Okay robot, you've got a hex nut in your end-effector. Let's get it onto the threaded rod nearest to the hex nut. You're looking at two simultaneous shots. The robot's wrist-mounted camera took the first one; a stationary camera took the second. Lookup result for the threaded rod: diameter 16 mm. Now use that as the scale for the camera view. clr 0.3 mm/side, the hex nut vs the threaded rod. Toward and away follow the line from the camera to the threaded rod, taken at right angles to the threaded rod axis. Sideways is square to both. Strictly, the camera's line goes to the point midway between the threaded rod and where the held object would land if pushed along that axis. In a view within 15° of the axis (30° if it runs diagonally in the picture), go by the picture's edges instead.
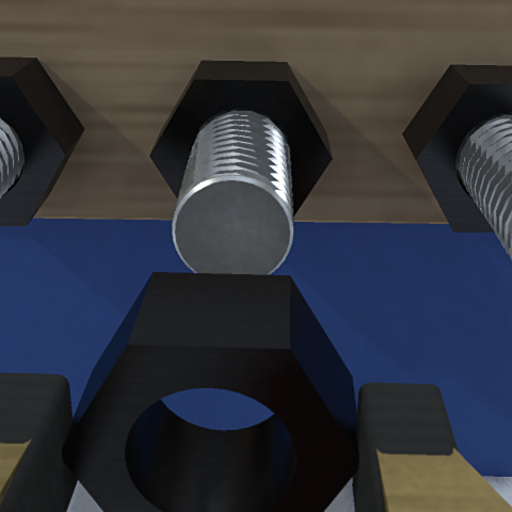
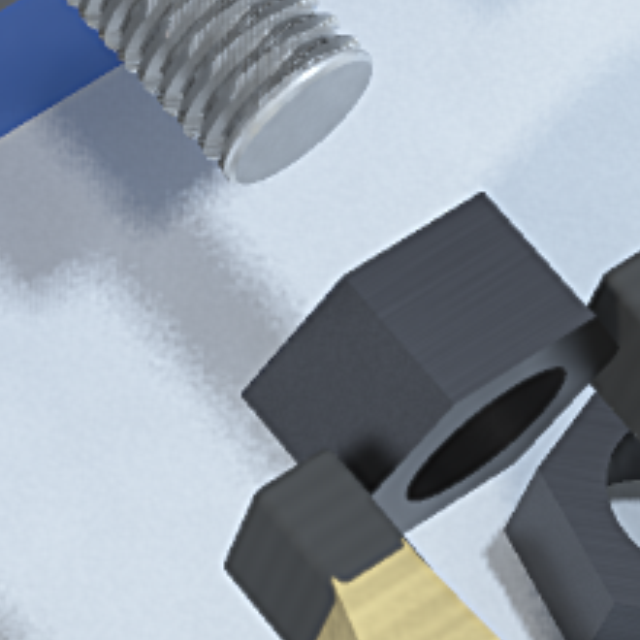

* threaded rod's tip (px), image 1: (232, 233)
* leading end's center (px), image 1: (222, 371)
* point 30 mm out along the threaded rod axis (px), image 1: (215, 386)
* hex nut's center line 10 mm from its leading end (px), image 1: (213, 433)
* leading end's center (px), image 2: (377, 309)
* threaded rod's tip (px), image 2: (304, 122)
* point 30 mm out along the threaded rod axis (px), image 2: (556, 396)
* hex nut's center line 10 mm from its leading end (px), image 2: (456, 401)
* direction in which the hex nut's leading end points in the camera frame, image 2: [-0.55, -0.69, 0.47]
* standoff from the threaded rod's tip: 13.1 mm
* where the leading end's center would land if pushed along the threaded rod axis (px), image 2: (272, 193)
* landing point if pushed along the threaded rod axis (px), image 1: (228, 309)
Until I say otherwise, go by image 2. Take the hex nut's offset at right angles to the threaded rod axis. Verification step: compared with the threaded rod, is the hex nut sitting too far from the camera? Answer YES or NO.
YES
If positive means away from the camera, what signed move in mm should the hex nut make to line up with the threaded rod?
-9.3 mm
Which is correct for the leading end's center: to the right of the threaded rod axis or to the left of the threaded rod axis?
left
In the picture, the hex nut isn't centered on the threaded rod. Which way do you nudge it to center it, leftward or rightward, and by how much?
Rightward, 5.9 mm
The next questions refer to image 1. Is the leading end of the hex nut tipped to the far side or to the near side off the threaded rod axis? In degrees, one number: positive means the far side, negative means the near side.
-0.3
